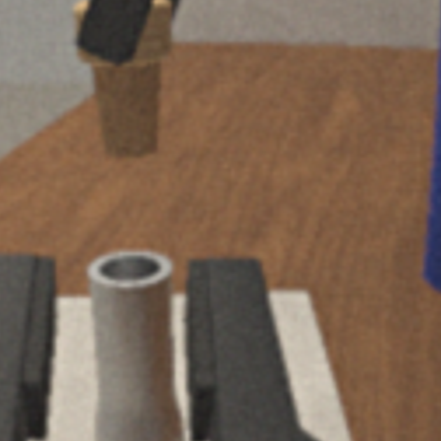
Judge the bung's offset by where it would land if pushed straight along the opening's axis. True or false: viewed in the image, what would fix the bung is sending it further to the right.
False
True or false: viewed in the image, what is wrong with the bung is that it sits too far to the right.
True
